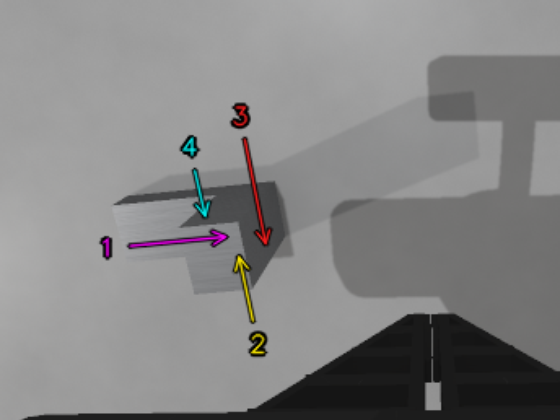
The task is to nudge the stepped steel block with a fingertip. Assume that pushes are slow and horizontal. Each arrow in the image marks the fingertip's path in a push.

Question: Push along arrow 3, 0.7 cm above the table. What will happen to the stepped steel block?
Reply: It slides, and turns clockwise by about 40° (seen from above).
